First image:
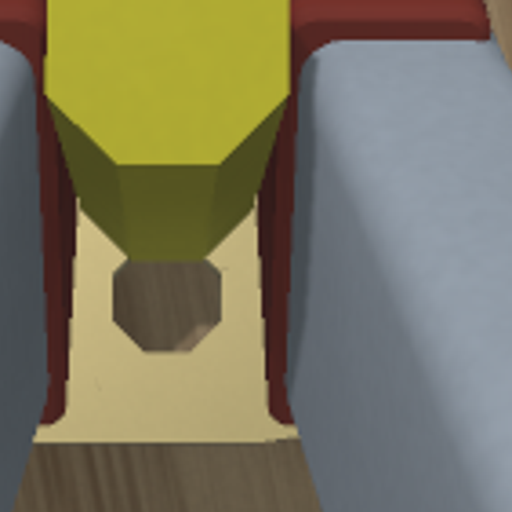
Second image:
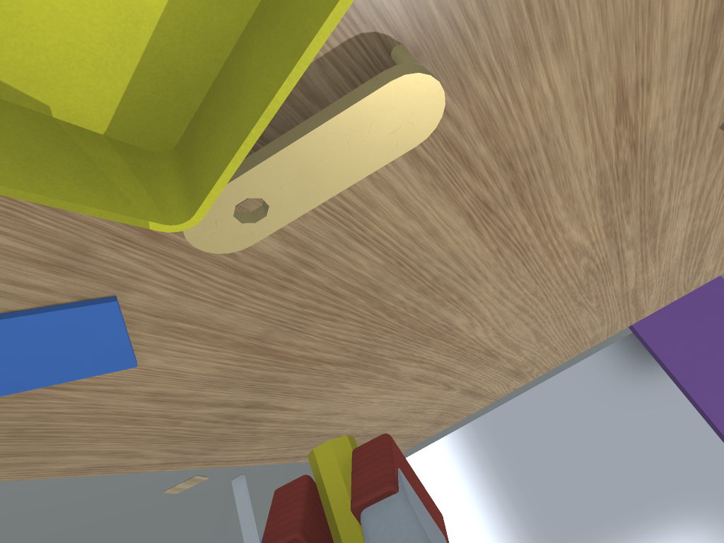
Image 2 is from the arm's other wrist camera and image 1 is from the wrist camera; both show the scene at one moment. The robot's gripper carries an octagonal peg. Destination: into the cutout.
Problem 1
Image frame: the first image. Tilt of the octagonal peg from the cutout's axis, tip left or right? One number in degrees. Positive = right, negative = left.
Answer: 0

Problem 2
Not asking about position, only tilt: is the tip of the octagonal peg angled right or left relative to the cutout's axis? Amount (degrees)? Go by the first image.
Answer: 0°
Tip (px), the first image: [166, 175]
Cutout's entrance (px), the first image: [166, 297]
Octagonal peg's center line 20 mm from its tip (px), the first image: [167, 113]
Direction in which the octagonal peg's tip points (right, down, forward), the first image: [0.00, 0.19, 0.98]
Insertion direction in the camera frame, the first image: [0.00, 0.19, 0.98]
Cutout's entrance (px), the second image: [251, 211]
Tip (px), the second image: [331, 446]
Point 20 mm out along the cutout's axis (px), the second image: [267, 258]
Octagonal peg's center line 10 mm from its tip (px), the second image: [346, 492]
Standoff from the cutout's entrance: 75.9 mm
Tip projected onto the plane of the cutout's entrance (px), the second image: [251, 210]
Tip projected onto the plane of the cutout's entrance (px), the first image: [166, 297]

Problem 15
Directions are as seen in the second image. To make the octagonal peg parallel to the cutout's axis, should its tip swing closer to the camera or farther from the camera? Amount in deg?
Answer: 0°

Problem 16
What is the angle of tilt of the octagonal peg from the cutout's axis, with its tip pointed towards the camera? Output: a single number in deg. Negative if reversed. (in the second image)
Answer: 0
